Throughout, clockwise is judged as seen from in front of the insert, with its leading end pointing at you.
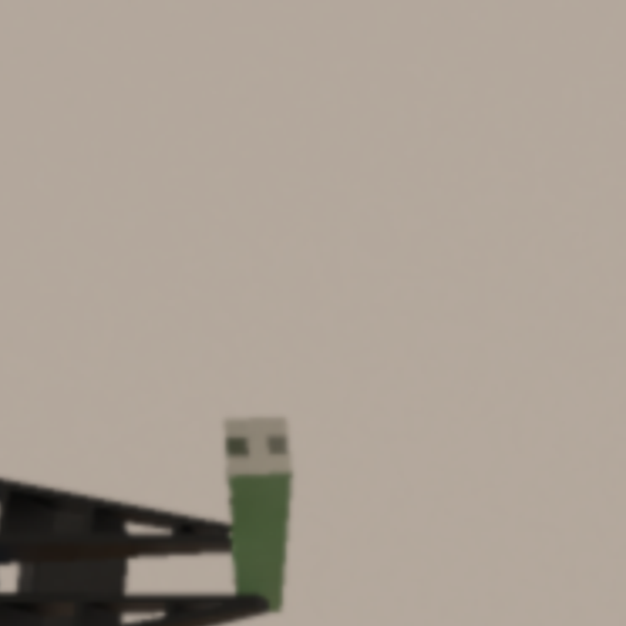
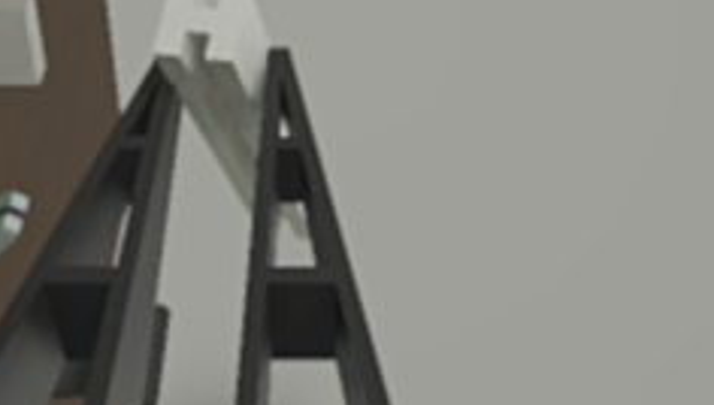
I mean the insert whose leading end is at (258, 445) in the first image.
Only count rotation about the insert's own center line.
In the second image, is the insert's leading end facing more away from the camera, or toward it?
Away
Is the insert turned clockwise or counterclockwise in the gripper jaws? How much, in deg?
Counterclockwise, 9°
